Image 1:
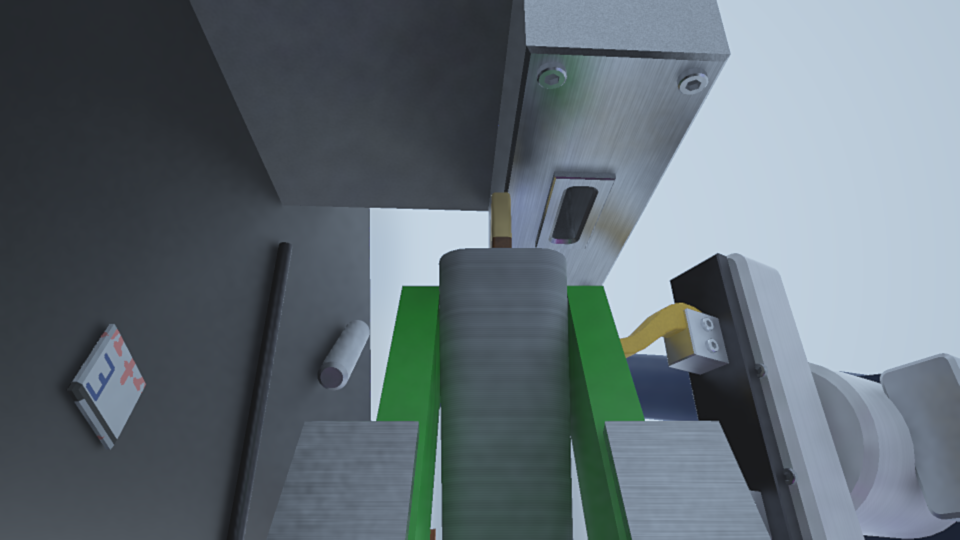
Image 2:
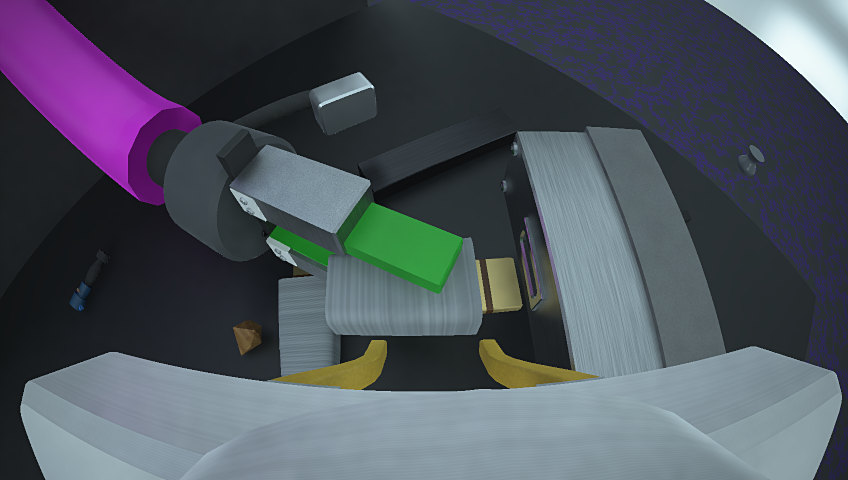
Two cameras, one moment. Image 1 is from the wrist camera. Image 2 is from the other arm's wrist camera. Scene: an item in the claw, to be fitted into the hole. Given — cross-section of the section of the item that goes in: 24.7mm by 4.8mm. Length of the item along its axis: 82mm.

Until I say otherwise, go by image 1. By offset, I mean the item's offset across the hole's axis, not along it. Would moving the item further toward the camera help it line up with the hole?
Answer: No
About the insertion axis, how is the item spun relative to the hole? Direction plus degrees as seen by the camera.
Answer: CCW 2.9°
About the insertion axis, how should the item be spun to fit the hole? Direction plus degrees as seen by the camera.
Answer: CW 2.9°
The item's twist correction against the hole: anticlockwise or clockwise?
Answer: The twist correction is clockwise.
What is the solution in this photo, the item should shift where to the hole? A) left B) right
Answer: B
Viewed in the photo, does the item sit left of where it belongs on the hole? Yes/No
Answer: Yes
